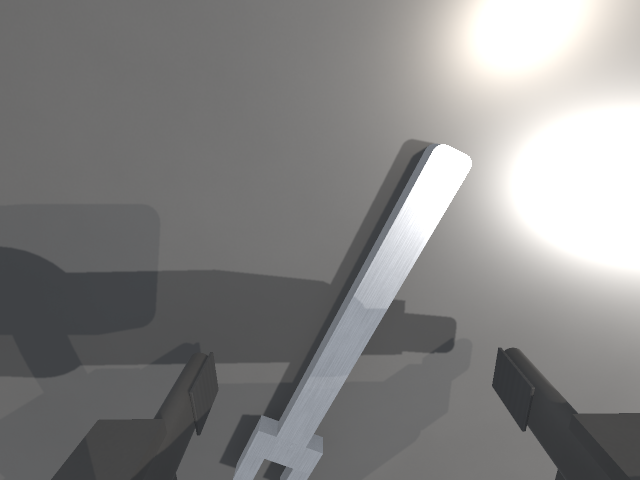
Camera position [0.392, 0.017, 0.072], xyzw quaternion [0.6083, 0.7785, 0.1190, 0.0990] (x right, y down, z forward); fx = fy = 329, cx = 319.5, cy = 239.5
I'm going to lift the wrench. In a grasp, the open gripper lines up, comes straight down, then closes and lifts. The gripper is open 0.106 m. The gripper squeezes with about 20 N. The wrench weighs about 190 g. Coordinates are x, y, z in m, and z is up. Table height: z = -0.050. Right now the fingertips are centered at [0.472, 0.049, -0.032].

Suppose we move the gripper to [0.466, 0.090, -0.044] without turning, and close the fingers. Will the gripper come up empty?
Yes
